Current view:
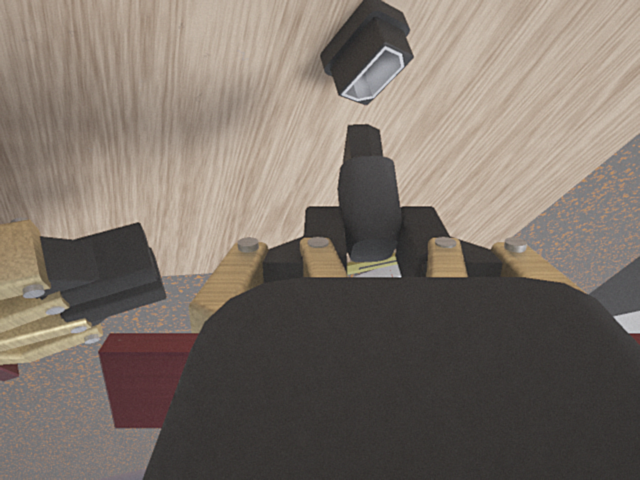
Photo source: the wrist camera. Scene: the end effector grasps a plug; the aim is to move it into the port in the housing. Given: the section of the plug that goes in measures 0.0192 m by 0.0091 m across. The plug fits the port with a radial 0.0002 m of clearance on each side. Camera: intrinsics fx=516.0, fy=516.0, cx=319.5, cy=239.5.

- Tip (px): x=360, y=142
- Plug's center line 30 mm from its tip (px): x=372, y=241
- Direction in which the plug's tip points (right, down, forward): [-0.07, -0.93, 0.37]
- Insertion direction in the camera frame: [-0.21, -0.87, 0.44]
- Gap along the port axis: 25.6 mm
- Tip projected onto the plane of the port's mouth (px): x=339, y=76
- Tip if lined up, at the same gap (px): x=398, y=142
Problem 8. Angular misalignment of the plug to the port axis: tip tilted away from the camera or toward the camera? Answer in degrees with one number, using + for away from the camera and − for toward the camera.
-3
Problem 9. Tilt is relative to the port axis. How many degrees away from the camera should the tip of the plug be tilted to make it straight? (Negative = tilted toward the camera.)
3°
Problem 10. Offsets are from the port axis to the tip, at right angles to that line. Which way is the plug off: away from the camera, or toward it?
toward
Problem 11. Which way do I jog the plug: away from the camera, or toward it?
away
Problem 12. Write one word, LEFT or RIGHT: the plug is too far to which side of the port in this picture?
LEFT
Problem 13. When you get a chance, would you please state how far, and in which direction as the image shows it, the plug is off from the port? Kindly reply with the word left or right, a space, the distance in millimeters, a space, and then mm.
left 10.2 mm
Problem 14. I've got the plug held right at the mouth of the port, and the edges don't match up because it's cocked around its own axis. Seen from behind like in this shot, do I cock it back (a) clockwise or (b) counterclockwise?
a
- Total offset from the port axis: 11.8 mm
